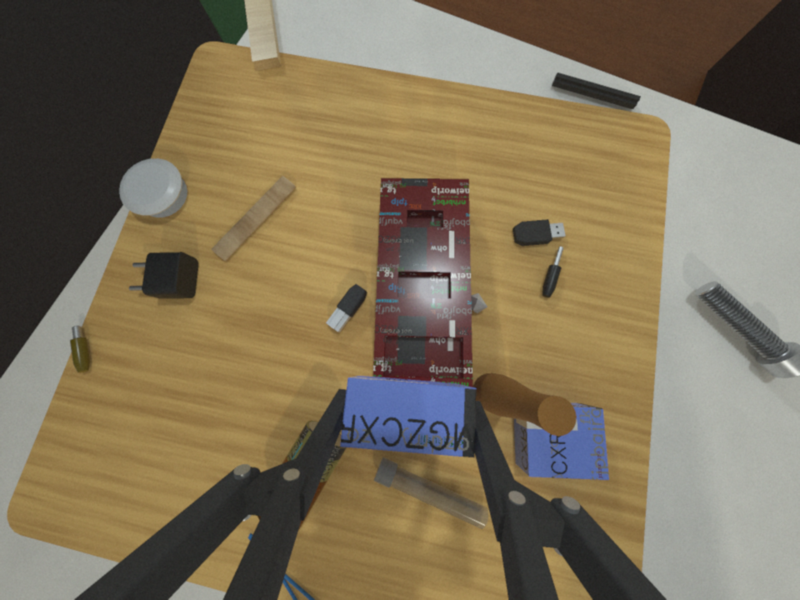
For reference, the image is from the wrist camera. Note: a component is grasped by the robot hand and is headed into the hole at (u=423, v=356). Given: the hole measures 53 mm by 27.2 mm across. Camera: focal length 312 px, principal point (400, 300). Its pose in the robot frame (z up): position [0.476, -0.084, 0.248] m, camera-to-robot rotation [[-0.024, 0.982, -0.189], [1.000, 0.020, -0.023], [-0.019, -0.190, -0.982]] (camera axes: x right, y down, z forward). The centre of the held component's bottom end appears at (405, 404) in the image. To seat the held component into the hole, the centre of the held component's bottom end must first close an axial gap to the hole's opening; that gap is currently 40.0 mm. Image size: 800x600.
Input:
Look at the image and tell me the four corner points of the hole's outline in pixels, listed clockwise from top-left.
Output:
(384, 335), (463, 337), (463, 378), (383, 376)
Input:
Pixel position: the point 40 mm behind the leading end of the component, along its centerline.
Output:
(409, 415)
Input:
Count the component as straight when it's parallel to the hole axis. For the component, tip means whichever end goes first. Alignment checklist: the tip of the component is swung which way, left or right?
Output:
left
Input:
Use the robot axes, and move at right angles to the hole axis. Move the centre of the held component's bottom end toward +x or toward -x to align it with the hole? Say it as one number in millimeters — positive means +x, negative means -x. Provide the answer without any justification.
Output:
-26
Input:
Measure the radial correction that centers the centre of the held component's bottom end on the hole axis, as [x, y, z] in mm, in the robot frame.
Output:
[-25.5, 11.4, 0.0]
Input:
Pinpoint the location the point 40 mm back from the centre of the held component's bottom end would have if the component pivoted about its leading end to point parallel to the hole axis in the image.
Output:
(405, 418)
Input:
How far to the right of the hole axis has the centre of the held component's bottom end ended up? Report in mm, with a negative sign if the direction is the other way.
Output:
-12
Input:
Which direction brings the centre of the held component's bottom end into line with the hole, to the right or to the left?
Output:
right
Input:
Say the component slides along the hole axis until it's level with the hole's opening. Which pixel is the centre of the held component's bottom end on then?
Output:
(405, 395)
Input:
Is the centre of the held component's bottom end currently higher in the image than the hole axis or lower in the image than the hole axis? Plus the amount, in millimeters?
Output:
lower, 25 mm
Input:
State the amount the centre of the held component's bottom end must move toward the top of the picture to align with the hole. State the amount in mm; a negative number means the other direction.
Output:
25
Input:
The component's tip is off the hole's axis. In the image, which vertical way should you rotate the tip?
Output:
Up
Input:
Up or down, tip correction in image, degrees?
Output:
Up 2°
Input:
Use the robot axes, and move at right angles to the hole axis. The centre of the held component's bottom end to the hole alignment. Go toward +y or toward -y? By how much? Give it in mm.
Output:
+y, 11 mm
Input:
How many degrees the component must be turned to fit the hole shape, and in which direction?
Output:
3° counterclockwise
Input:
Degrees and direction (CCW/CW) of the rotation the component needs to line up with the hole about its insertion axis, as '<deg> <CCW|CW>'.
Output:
3 CCW
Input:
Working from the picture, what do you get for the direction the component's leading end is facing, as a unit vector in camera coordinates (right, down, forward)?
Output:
[-0.02, 0.22, 0.98]
